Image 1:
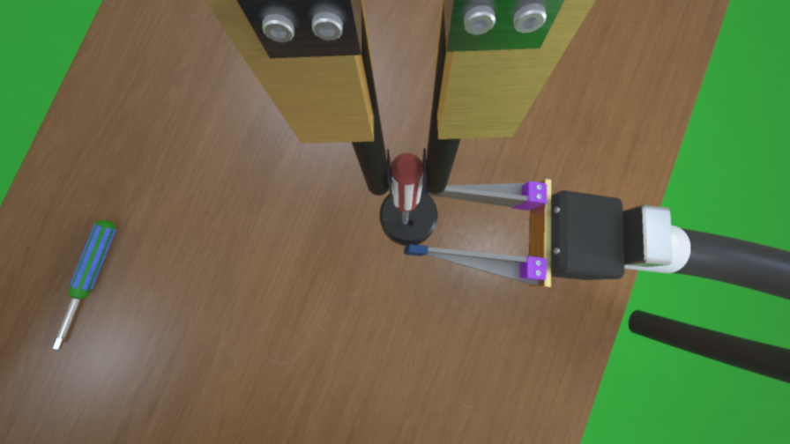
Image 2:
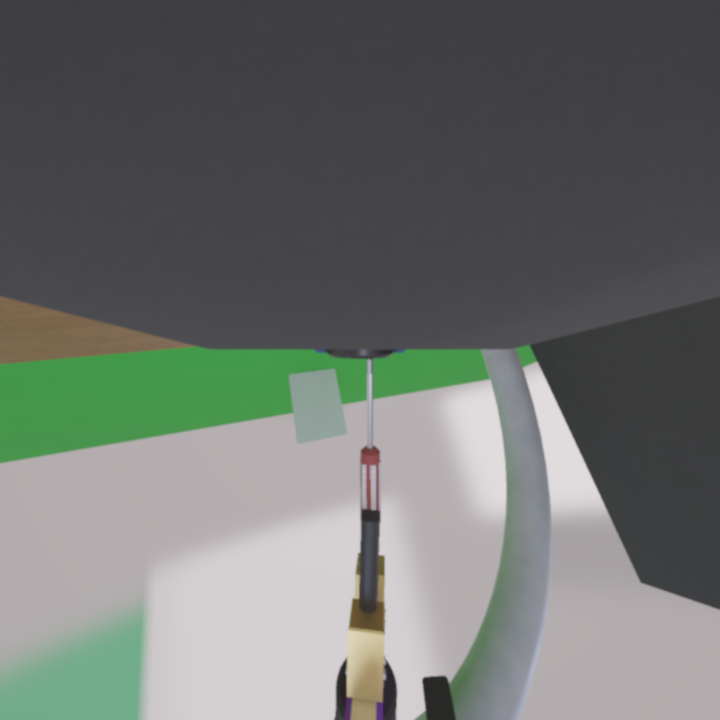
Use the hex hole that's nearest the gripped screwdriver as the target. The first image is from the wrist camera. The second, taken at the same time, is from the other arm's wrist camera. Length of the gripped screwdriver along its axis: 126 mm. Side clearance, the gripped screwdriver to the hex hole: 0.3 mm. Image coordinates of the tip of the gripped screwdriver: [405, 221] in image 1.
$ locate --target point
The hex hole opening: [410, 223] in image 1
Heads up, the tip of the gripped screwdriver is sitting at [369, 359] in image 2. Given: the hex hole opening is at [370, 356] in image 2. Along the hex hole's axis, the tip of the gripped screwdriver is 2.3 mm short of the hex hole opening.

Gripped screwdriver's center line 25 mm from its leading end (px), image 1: [405, 215]
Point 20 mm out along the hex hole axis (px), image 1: [410, 217]
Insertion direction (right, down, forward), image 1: [0.01, 0.19, 0.98]
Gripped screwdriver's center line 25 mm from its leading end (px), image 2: [369, 394]
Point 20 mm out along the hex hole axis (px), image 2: [370, 385]
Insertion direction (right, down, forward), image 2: [0.01, -0.99, -0.10]
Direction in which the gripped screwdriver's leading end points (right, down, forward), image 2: [-0.01, -1.00, -0.10]
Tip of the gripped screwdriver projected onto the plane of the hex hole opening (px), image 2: [369, 355]
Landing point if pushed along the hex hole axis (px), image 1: [405, 222]
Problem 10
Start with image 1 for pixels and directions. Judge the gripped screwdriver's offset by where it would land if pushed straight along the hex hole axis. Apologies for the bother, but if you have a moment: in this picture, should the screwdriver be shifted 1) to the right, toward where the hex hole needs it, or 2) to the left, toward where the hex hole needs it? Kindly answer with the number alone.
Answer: 1
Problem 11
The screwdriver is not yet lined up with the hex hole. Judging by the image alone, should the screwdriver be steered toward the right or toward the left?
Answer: Toward the right
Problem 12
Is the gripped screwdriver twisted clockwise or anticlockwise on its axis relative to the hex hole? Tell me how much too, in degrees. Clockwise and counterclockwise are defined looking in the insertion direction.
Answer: Can't tell exactly from this view: somewhere between 1 deg clockwise and 40 deg anticlockwise. A closer look or another angle would help.
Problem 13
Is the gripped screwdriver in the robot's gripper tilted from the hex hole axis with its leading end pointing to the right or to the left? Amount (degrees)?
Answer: 0 deg
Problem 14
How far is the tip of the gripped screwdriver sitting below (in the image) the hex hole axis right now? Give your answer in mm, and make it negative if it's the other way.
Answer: -1
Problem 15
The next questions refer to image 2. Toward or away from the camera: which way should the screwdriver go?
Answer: Toward the camera
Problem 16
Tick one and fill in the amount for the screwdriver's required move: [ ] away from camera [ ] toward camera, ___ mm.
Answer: Toward camera, 4 mm
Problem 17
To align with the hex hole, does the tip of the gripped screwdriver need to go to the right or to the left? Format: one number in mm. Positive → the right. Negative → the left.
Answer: 0
